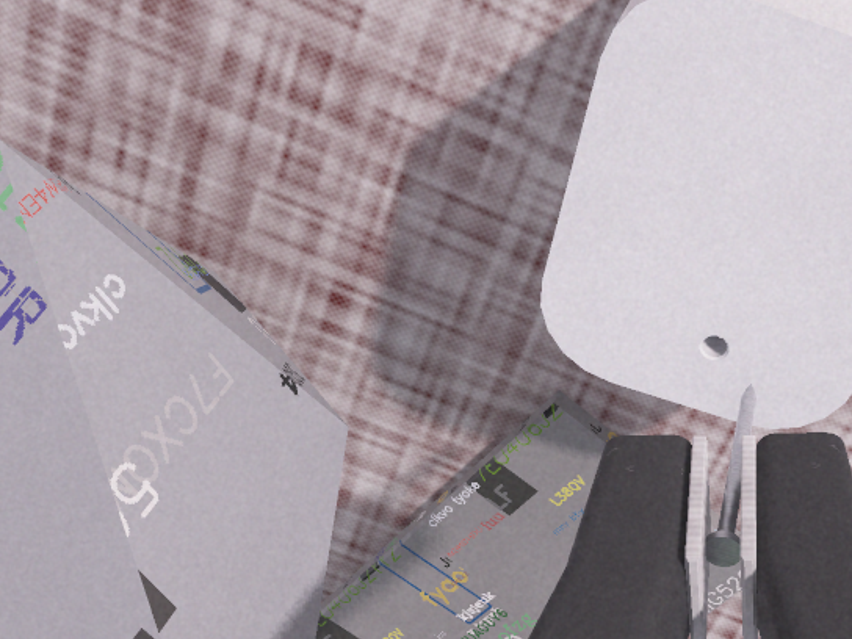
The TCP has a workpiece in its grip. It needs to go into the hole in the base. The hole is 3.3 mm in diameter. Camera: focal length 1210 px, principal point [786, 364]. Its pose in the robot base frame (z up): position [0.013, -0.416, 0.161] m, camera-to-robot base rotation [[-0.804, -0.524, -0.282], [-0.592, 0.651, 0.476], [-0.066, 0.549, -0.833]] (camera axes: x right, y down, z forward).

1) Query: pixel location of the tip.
[751, 384]

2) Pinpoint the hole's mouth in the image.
[714, 347]

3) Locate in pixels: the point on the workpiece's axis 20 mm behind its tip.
[733, 487]

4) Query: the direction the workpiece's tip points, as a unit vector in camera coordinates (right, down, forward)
[0.07, -0.55, 0.83]

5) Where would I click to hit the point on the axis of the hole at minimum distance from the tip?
[704, 395]

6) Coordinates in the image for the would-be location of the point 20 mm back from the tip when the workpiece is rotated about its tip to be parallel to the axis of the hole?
[734, 487]

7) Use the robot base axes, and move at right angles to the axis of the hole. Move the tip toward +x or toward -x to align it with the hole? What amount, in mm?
3.7 mm +x

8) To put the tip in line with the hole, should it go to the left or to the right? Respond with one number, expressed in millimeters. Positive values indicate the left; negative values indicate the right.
+5.5

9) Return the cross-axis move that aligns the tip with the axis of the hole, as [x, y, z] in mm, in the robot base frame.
[3.7, 5.0, 0.0]

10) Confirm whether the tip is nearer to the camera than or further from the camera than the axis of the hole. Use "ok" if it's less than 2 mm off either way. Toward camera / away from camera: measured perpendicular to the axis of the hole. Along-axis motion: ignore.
nearer

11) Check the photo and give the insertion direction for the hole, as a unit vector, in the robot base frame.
[0.00, 0.00, -1.00]

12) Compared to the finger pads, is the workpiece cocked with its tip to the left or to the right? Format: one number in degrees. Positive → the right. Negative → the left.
+5

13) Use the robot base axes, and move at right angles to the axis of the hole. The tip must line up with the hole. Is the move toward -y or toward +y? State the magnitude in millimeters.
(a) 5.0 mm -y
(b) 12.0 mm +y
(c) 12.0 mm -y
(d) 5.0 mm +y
d
